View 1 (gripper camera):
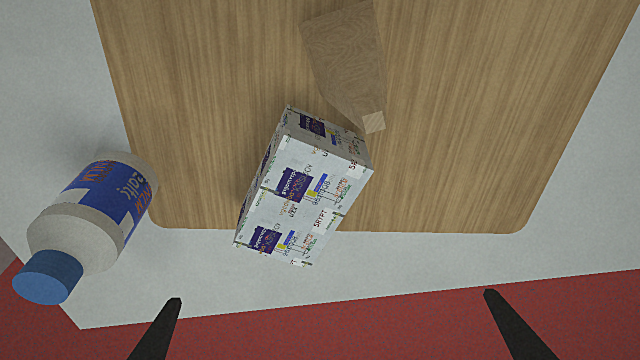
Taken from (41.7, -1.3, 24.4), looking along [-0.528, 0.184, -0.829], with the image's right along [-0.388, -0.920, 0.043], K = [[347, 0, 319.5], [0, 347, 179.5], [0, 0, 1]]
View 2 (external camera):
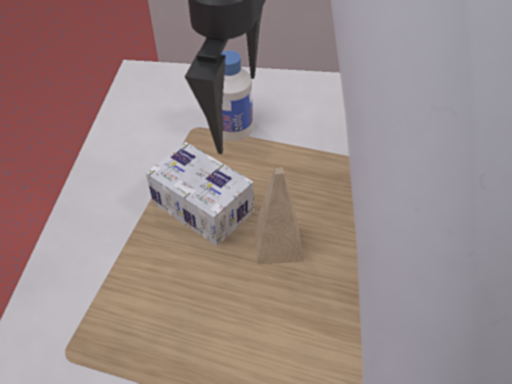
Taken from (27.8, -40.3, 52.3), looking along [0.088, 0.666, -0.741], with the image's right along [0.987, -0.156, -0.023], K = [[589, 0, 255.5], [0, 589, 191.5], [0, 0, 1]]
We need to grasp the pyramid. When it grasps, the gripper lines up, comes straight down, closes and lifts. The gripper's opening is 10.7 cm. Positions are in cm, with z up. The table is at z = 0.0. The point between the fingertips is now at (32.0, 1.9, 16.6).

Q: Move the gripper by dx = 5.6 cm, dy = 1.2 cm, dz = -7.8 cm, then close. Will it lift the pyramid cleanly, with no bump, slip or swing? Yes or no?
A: No

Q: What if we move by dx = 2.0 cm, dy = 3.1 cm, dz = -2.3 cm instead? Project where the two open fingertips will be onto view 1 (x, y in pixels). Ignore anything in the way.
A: (100, 242) and (374, 236)

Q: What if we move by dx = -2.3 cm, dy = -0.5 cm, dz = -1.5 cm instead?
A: (233, 297) and (487, 290)

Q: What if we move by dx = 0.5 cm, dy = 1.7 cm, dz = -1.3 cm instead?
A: (146, 275) and (424, 268)

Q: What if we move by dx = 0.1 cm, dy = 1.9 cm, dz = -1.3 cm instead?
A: (145, 284) and (420, 277)

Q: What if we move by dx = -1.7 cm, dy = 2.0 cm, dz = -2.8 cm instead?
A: (183, 282) and (419, 276)

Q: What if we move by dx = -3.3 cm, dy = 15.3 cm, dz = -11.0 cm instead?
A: (75, 258) and (221, 254)
